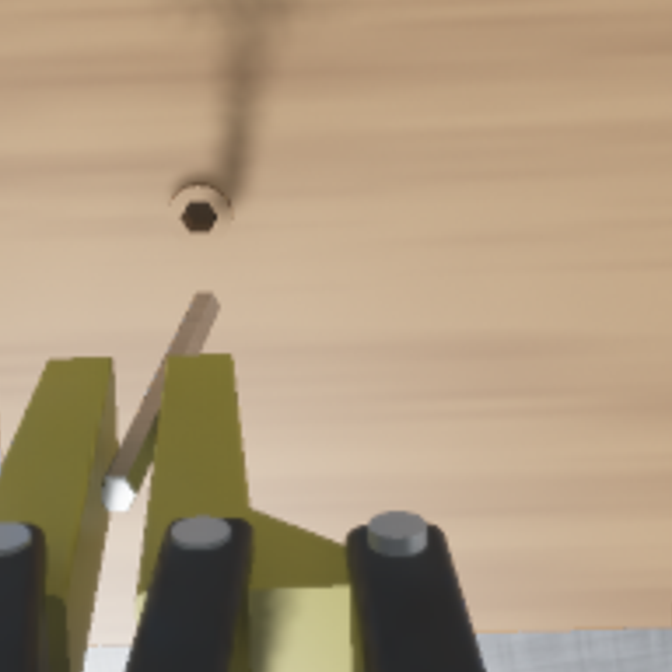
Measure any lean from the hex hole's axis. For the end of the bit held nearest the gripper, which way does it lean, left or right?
left

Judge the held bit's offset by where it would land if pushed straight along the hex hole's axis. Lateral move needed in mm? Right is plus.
-2.6 mm

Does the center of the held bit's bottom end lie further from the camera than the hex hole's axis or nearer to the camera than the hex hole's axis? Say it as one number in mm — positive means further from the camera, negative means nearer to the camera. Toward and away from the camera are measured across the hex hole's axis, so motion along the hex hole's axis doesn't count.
+7.2

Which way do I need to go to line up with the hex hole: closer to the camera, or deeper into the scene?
Closer to the camera.

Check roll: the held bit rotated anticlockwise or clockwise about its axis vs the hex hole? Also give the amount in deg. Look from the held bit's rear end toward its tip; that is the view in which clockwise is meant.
Hard to tell from this view: somewhere between 19 degrees clockwise and 9 degrees anticlockwise. A closer look or another angle would help.

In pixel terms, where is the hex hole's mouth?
(199, 217)

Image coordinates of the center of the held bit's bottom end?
(205, 305)

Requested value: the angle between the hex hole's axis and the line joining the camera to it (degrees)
18

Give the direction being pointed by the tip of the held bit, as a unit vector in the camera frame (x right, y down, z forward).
[0.10, -0.27, 0.96]

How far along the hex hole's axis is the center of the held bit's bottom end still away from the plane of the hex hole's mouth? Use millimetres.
9.9 mm

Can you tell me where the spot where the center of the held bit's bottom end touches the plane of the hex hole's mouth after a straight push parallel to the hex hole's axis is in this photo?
(210, 277)
